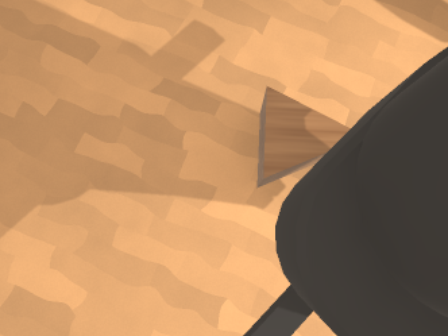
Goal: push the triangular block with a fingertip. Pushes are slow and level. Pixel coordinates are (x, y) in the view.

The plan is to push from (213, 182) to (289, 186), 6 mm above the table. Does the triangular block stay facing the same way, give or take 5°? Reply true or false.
false
